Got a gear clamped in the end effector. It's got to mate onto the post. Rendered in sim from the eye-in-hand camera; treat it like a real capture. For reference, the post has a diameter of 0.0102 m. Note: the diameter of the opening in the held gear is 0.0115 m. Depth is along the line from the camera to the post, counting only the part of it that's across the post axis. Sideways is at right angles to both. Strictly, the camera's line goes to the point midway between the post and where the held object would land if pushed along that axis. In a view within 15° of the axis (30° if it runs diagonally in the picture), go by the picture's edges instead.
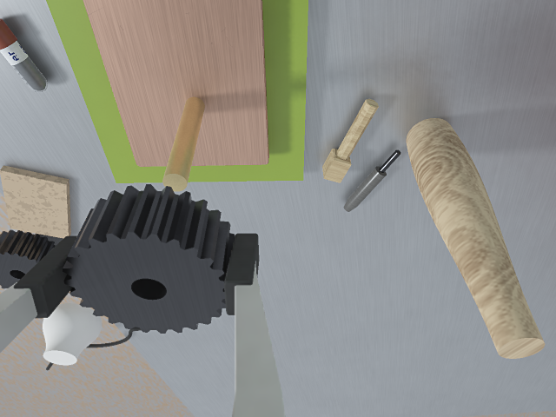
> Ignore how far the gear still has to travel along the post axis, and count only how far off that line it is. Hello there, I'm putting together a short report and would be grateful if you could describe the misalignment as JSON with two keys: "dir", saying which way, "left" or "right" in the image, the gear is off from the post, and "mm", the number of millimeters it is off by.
{"dir": "right", "mm": 1.1}

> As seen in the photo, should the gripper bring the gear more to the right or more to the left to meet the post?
It should bring it more to the left.

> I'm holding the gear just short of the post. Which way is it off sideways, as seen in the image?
Right.

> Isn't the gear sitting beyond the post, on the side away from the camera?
No

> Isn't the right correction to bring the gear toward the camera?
No

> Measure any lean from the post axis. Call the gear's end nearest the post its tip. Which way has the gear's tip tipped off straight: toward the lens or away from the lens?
Away from the lens, by 2°.

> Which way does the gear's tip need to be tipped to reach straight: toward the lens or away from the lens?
Toward the lens, by 2°.

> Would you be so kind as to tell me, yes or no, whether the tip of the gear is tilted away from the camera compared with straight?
Yes
